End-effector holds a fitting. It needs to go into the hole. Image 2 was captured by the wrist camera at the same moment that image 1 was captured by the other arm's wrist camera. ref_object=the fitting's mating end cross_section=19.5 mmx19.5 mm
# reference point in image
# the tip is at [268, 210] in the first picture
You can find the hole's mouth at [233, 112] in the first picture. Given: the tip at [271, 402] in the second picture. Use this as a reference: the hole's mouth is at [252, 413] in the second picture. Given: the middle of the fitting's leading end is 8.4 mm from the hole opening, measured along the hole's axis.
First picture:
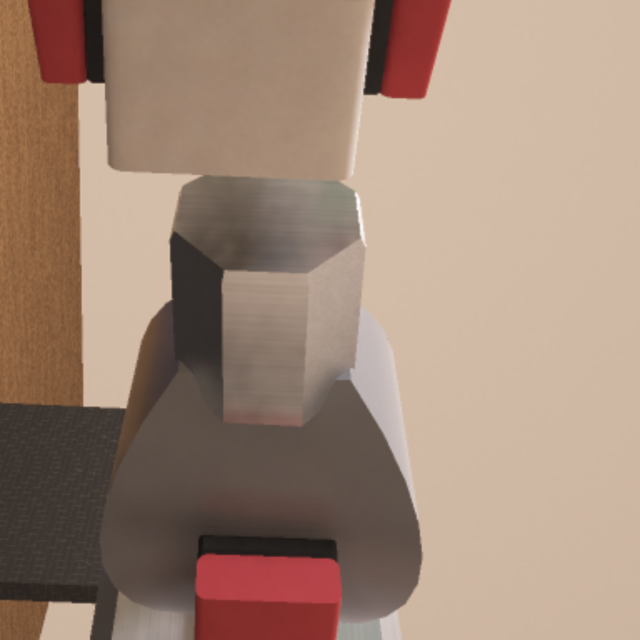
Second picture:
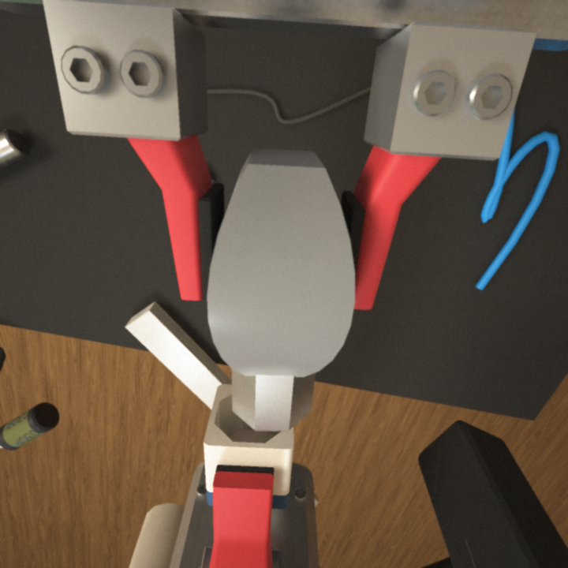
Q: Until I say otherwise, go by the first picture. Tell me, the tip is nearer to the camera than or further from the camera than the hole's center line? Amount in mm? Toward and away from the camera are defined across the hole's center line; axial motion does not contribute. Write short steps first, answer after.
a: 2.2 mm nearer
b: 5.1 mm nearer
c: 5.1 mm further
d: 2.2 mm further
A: The first picture: tip at [268, 210], hole at [233, 112]
The second picture: tip at [271, 402], hole at [252, 413]
Let g be the gap along the axis, d the offset away from the first picture's camera, and s the offset to the right in the first picture
s ≈ 4.2 mm
In the first picture it looks 9.8 mm out along the axis: 0.86 g - 0.51 d + 0.02 s = 9.8
In the second picture it looks 4.9 mm across the axis (right is positive): -1.0 d - 0.04 s = 4.9
Solving: g = 8.3 mm, d = -5.1 mm
Final answer: b
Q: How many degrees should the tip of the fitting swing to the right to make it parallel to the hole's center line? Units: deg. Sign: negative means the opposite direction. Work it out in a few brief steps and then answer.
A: Tip at [268, 210]
50 mm back along its center line: [261, 519]
If it were straight, that would be at [246, 519]
The difference has a component of 15.1 px to the right
At about 7.64 px/mm, that's 15.1 / 7.64 = 2.0 mm
Its tail end leans asin(2.0 / 50) = 2° that way, so its tip points to the left
Final answer: 2
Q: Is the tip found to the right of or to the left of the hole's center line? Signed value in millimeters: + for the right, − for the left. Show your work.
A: Tip at [268, 210], hole at [233, 112]
Gap along the axis ≈ 8.4 mm
Pushed straight in, it lands at [273, 141]
Its miss has a component of 41.7 px to the right
Scale that way ≈ 9.86 px/mm
Offset = 41.7 / 9.86 = 4.2 mm
Final answer: 4.2
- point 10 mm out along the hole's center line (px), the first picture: [229, 191]
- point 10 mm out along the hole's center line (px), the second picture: [253, 385]
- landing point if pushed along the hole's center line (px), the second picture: [270, 425]
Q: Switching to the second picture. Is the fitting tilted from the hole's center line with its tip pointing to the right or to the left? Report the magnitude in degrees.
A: 0°
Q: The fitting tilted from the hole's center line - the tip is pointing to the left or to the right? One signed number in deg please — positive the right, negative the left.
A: 0
